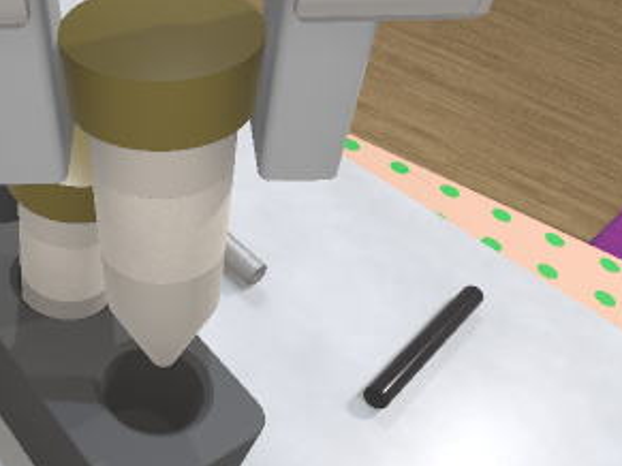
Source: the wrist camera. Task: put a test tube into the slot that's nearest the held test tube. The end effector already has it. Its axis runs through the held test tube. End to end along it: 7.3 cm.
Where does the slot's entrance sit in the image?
[154, 384]

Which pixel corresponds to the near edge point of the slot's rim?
[142, 427]

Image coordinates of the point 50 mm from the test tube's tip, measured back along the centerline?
[162, 175]

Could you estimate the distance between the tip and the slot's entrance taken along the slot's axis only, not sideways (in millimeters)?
7.6 mm

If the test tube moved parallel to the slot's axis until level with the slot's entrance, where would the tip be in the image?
[158, 375]

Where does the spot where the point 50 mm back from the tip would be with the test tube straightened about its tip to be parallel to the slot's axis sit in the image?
[212, 181]

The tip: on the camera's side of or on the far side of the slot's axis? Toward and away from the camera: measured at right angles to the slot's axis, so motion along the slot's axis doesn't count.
Far side
